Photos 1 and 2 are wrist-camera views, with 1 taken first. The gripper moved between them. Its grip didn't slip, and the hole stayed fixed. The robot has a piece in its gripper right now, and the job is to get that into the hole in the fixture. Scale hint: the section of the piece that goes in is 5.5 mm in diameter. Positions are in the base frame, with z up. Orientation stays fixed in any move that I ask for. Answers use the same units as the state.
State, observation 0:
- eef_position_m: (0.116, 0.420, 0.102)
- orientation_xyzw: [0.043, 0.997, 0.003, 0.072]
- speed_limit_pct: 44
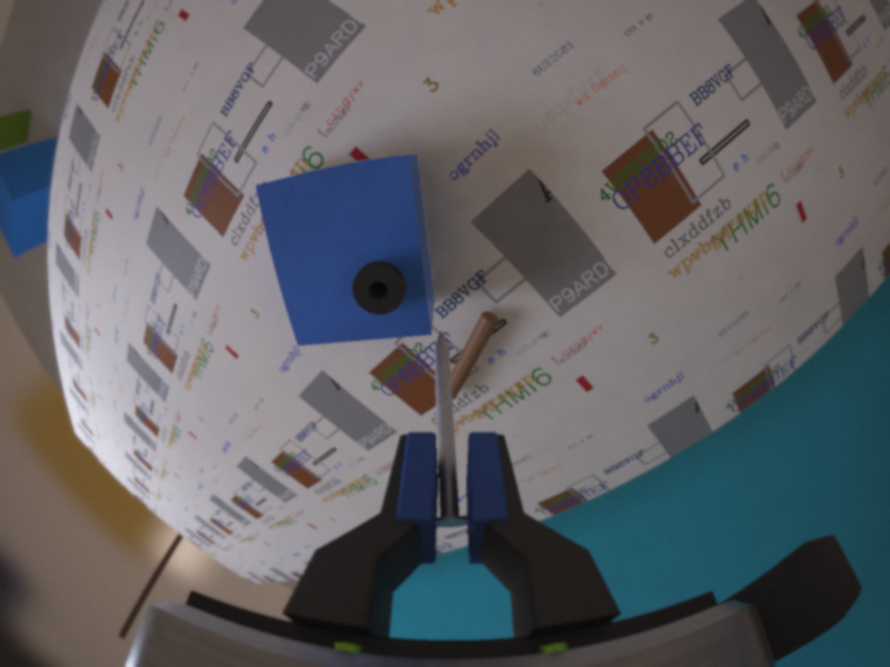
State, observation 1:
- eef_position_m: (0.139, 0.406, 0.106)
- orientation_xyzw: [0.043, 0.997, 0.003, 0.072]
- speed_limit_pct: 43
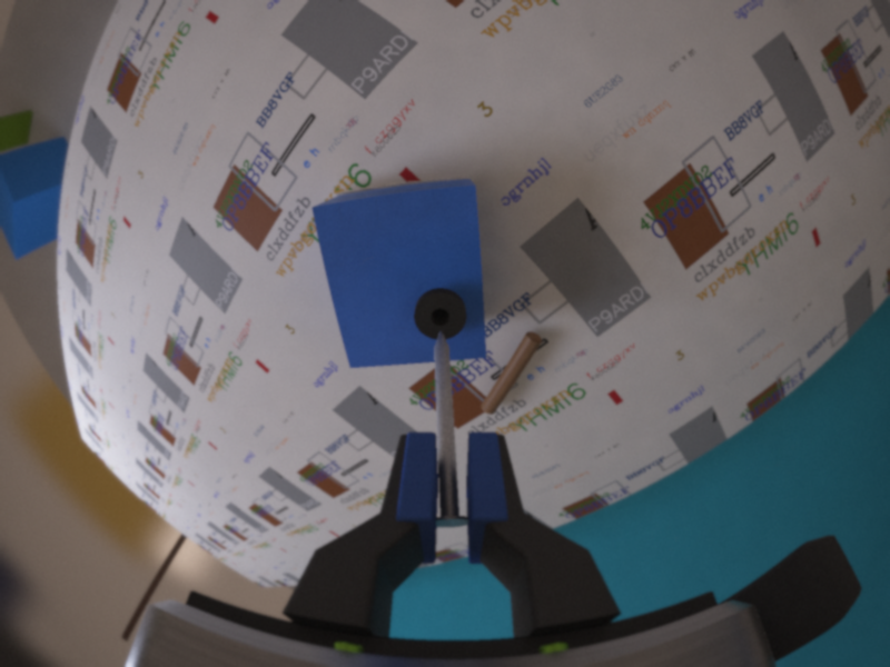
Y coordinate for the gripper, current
0.406 m

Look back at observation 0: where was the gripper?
(0.116, 0.420, 0.102)

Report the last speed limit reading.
43%

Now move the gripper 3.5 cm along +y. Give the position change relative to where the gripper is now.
(0.000, 0.035, 0.000)
